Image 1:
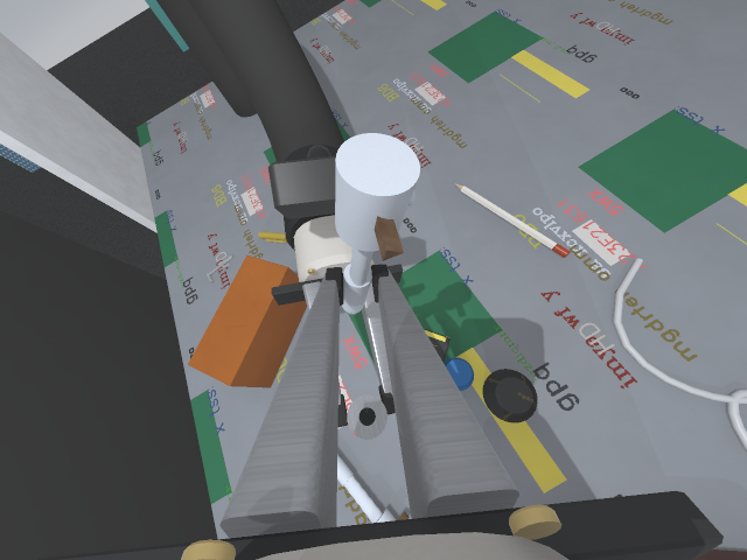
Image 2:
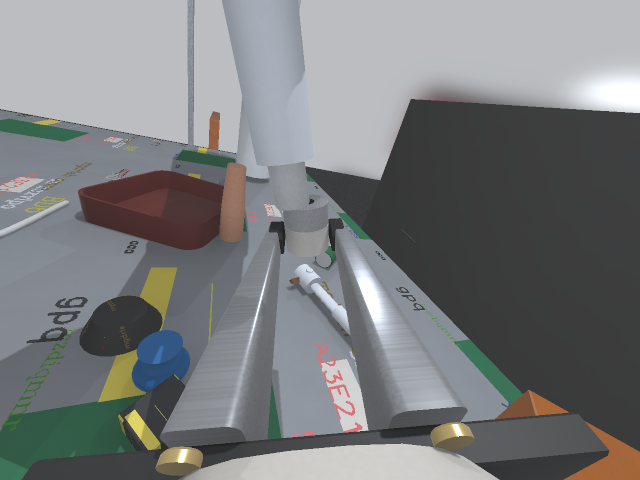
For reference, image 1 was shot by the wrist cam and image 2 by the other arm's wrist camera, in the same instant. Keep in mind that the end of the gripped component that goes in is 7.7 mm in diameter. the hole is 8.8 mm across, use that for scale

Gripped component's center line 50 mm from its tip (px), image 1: [359, 266]
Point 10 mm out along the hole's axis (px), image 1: [367, 416]
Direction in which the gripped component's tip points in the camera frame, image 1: [-0.12, 0.41, 0.90]
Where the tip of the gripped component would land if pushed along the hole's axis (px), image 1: [352, 319]
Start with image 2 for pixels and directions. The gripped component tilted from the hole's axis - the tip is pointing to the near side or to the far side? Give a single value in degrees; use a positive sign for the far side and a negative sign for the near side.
-2
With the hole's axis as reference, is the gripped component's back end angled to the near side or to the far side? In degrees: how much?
Far side, 2°
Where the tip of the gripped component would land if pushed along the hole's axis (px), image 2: [298, 271]
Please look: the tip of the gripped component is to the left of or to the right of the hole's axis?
Left
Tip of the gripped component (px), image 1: [351, 308]
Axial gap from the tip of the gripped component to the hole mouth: 18.4 mm
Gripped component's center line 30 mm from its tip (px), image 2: [265, 32]
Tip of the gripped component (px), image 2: [292, 204]
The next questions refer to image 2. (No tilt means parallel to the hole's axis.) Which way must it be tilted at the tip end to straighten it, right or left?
left
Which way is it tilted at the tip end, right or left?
right
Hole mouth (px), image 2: [305, 201]
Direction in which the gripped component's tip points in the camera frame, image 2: [0.10, 0.88, 0.46]
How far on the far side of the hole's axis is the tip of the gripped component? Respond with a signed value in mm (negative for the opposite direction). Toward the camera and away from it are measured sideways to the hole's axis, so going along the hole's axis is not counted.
-54.2
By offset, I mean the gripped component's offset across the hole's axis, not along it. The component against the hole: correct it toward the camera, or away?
away
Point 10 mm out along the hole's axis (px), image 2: [303, 179]
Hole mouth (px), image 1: [367, 416]
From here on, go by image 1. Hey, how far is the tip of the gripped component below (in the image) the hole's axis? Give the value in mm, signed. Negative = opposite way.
-53.6
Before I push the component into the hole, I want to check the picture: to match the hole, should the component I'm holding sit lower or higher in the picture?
lower
